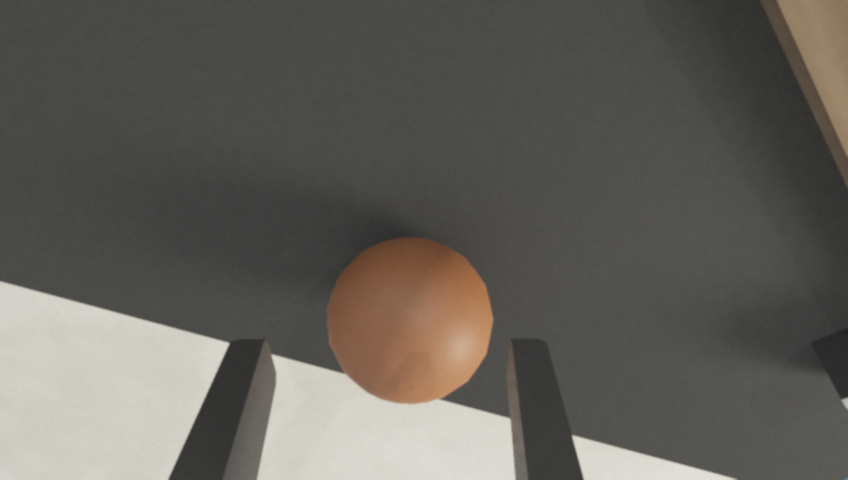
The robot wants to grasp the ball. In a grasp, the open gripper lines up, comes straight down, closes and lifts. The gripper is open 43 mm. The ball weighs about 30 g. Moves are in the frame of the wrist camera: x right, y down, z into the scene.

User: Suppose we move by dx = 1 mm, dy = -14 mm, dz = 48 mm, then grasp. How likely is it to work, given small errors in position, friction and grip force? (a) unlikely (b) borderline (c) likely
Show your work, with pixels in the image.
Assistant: Open fingertips: (318, 267) and (486, 266)
Their height above the table: 25 mm
Way in: clear.
The fingers overlap it by 14 mm from their tips.
They meet a corner or a slope.
That's too steep for friction to hold.
Answer: a
